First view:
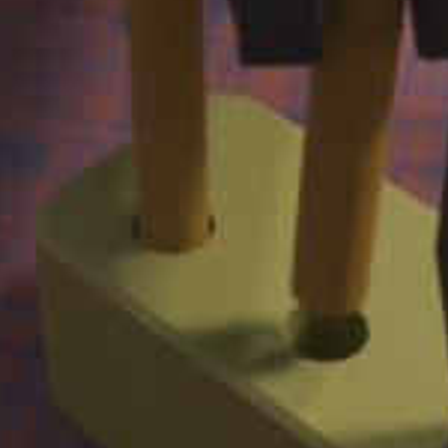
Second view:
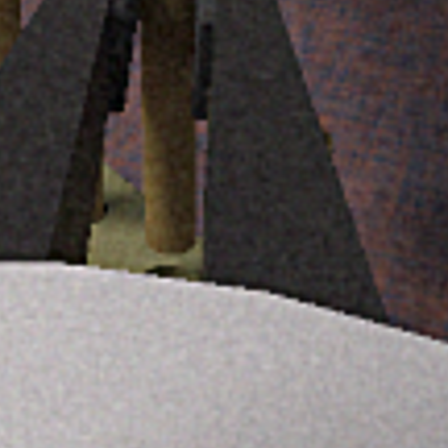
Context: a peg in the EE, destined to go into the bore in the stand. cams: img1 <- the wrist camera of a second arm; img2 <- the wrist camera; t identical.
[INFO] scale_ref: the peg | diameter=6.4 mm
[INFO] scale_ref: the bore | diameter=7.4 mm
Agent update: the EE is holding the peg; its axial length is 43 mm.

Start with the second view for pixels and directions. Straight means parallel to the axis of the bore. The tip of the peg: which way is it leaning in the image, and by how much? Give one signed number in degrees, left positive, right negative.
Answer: -3.0°

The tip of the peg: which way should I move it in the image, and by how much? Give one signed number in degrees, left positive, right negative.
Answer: 3.0°

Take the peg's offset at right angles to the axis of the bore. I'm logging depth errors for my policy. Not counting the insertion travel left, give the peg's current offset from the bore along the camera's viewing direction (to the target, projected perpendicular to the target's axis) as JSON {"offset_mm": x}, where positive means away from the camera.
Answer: {"offset_mm": 1.2}

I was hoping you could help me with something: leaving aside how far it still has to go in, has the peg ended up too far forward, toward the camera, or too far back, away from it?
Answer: back

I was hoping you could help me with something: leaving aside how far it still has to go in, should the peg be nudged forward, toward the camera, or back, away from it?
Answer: forward
